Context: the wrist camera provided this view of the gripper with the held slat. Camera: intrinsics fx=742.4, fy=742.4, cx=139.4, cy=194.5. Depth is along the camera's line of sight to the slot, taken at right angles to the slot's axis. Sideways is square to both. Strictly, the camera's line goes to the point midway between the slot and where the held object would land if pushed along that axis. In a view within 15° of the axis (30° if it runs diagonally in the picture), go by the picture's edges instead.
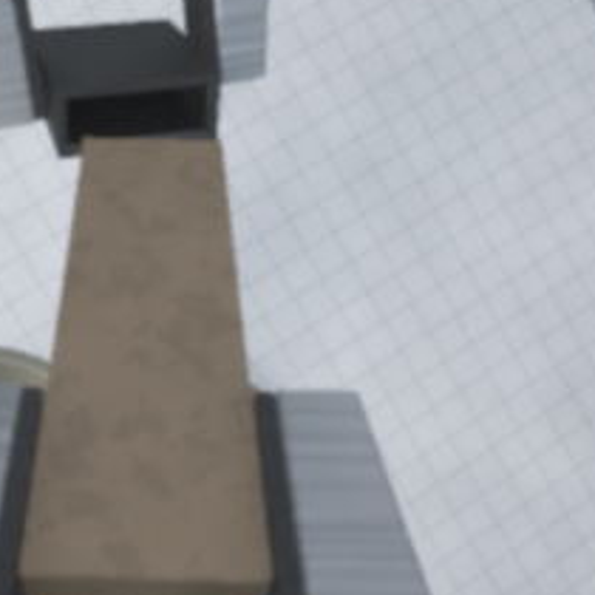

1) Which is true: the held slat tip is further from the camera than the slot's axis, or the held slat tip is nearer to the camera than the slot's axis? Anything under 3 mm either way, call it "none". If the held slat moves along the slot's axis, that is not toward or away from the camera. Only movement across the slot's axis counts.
none
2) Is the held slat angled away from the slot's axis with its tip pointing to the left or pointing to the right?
right
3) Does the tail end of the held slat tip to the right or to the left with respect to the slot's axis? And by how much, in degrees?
left, 17°
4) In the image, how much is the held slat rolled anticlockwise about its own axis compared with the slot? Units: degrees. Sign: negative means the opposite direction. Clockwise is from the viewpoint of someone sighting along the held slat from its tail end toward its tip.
+1
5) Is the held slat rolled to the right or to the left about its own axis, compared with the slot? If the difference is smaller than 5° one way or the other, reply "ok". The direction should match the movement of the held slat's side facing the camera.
ok
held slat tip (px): [152, 154]
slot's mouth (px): [139, 116]
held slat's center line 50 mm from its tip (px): [146, 489]
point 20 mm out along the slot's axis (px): [180, 184]
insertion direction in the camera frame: [-0.25, -0.50, 0.83]
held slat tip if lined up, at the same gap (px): [152, 137]
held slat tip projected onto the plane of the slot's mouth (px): [140, 132]
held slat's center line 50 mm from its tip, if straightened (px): [310, 429]
